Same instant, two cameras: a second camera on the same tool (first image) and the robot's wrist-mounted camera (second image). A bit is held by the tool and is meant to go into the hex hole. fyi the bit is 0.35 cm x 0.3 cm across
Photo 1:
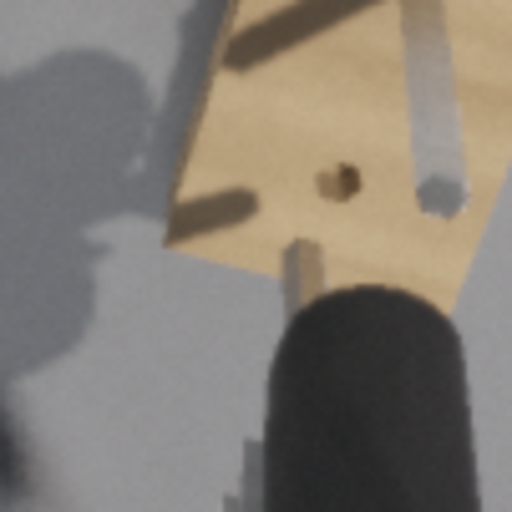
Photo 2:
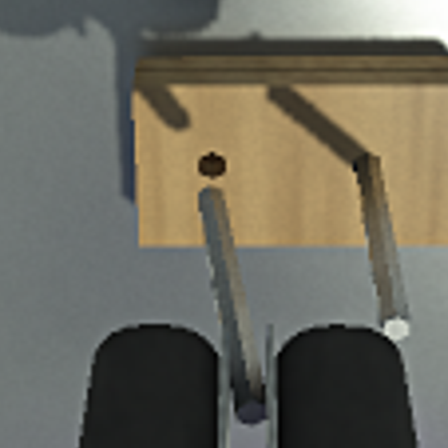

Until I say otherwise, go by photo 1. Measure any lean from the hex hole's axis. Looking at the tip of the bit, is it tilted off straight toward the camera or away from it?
Away
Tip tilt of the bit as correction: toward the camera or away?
As correction, the tip should be tilted 7.3° toward the camera.
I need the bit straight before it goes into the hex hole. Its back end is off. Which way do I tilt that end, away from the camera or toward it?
Away from the camera.
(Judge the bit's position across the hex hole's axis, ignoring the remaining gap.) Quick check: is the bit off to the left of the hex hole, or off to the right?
It's off to the left.
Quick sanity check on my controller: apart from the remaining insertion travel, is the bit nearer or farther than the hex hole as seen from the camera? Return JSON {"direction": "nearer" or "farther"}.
{"direction": "nearer"}
